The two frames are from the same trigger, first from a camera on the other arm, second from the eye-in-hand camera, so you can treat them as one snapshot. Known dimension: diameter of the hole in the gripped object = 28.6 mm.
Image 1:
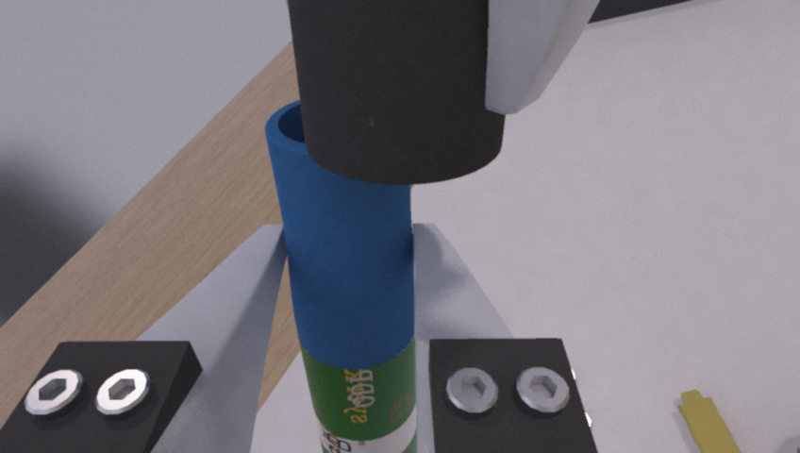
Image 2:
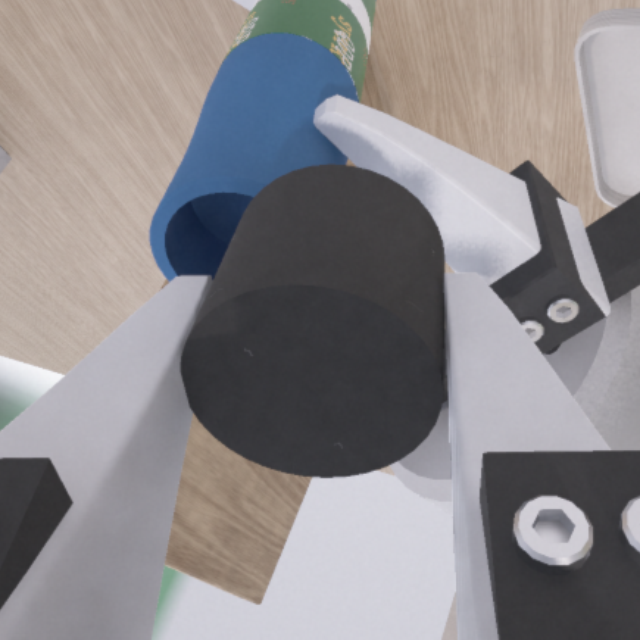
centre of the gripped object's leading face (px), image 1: (403, 139)
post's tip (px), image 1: (338, 118)
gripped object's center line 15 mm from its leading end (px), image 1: (403, 47)
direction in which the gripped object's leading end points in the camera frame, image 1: [0.01, 0.83, 0.55]
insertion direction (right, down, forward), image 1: [0.02, 0.80, 0.60]
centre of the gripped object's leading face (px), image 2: (341, 257)
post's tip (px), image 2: (236, 253)
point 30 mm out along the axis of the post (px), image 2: (189, 391)
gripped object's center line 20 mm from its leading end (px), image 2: (323, 339)
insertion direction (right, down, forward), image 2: [0.01, -0.62, 0.78]
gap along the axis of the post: 1.0 mm
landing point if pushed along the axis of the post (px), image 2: (341, 253)
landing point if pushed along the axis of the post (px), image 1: (403, 144)
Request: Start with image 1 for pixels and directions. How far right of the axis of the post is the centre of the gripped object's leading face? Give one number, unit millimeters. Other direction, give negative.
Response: 11.5
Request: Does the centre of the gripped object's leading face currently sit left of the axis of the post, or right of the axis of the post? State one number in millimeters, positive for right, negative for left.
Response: 11.5
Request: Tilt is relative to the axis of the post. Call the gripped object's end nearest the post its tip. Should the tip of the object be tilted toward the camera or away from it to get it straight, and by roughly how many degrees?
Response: Away from the camera, 3°
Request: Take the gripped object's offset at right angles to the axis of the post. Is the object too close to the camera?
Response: Yes.
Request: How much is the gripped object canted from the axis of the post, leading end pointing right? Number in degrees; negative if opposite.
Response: -1
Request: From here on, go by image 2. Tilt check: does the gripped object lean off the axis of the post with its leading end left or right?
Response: right
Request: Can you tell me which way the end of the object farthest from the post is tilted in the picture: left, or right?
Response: Left
